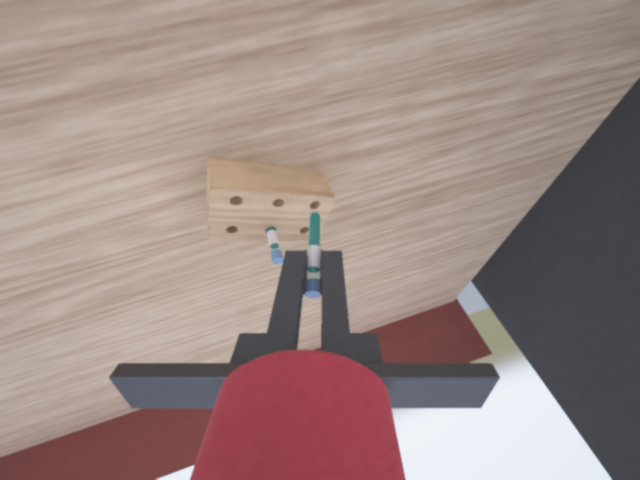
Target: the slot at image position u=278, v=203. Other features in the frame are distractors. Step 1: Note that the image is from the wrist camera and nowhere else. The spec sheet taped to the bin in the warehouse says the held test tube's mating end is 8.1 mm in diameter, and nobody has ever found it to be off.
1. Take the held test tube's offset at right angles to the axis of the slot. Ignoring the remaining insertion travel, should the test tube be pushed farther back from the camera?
Yes.
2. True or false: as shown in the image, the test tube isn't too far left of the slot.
True
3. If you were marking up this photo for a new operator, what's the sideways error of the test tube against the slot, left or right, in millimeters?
Right, 24.5 mm
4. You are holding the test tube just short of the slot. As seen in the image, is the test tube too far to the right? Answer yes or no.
Yes
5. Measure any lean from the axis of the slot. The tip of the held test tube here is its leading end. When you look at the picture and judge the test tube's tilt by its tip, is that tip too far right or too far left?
The tip is too far right.
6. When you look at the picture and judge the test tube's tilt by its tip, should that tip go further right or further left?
The tip should go further left.
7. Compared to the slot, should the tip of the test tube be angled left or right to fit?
Left.
